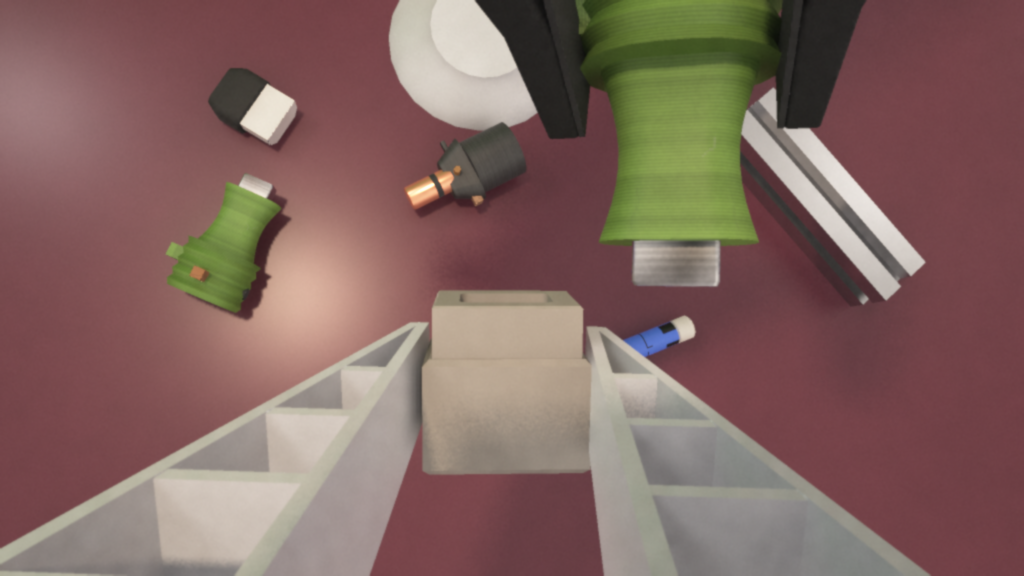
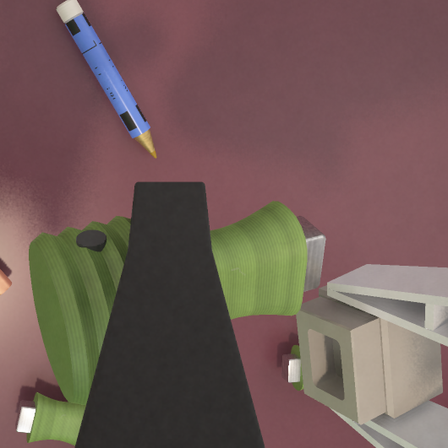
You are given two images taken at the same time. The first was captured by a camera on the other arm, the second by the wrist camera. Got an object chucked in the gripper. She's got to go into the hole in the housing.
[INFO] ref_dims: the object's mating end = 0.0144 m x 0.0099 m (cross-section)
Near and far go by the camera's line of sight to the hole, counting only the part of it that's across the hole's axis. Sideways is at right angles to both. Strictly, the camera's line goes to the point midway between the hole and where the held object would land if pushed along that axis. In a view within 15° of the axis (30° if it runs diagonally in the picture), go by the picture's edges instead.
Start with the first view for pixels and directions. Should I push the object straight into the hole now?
Not yet. Tilt the object's back end 8 deg closer to the camera, pivoting on its leading end. Roll it 18 deg counterclockwise, as seen from its back end. Move the object 29.1 mm left and 3.6 mm closer to the camera. Then push it straight in.
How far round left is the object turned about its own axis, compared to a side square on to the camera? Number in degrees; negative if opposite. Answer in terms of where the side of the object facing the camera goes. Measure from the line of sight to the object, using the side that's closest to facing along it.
3
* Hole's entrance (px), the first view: (505, 297)
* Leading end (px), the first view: (676, 286)
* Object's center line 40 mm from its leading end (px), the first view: (679, 53)
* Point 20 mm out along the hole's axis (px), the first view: (506, 179)
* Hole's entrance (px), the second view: (325, 364)
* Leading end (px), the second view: (310, 251)
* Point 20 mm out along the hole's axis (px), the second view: (258, 394)
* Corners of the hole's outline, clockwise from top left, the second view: (307, 327), (339, 341), (345, 402), (313, 385)
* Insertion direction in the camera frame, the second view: [0.86, -0.24, 0.46]
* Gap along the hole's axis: 2.2 mm
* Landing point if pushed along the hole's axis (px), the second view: (318, 248)
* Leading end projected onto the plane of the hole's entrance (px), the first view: (675, 298)
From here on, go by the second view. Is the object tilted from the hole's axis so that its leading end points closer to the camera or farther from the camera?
Closer
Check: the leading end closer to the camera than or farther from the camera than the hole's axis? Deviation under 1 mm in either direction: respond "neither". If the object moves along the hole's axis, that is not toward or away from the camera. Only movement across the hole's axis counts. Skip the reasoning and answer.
Closer
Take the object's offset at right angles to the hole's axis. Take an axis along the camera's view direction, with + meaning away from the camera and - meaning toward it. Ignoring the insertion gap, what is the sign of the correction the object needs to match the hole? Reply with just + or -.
+
